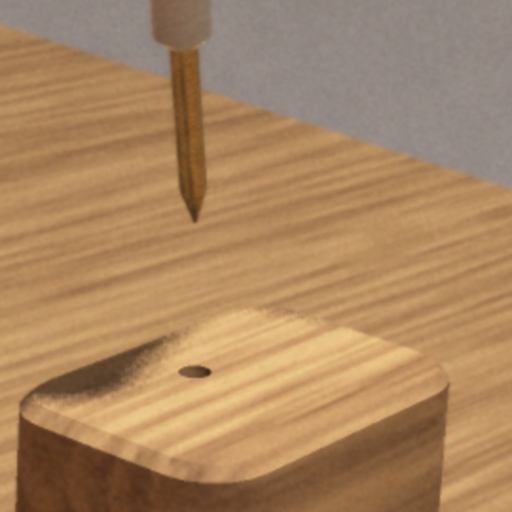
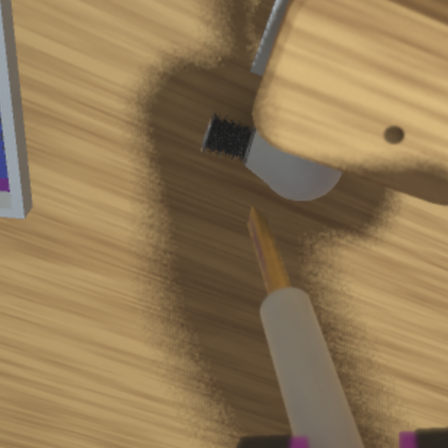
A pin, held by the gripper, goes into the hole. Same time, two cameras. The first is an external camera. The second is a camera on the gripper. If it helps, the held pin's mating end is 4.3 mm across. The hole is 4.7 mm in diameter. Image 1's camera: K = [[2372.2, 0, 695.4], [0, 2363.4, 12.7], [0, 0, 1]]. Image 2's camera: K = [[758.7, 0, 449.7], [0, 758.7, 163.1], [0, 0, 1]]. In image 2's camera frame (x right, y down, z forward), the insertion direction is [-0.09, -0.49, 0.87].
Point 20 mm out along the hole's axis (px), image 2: (396, 181)
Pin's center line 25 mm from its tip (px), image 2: (275, 276)
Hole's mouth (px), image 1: (195, 371)

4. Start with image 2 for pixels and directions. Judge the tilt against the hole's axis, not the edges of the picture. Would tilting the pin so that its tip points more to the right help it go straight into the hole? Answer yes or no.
yes

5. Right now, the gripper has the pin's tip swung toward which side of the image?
Left
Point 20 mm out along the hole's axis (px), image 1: (202, 239)

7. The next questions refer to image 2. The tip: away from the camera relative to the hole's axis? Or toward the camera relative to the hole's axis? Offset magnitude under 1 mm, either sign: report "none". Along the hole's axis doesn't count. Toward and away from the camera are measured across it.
Away
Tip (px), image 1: (195, 222)
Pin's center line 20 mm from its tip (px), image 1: (188, 113)
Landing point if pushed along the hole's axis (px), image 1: (191, 292)
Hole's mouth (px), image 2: (394, 135)
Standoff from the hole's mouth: 11.5 mm
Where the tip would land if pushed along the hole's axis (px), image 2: (260, 179)
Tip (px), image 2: (253, 207)

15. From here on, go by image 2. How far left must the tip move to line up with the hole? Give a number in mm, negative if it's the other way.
-28.3

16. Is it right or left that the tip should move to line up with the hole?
Right
